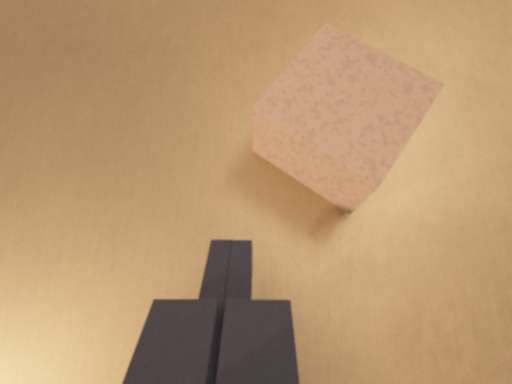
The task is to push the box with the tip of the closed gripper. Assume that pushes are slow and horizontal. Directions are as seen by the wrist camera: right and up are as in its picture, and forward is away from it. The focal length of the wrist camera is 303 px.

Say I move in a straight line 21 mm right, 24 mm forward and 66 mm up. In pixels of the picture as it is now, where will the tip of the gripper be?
[282, 96]

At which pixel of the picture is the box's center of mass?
[338, 121]

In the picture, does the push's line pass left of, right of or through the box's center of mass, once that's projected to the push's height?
Left of it

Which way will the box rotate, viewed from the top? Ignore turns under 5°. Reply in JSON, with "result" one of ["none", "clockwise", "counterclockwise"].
{"result": "clockwise"}

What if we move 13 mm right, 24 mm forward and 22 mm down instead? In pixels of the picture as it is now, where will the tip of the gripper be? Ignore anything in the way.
[265, 290]
